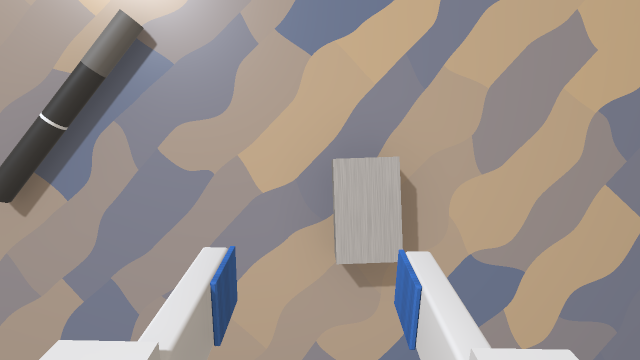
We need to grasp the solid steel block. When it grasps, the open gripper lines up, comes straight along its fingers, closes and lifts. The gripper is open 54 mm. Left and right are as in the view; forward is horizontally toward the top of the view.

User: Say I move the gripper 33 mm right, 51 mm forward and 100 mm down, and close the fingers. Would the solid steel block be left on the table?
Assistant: No

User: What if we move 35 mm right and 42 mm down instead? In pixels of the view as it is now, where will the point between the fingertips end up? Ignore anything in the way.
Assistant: (393, 250)

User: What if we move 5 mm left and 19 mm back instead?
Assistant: (303, 332)
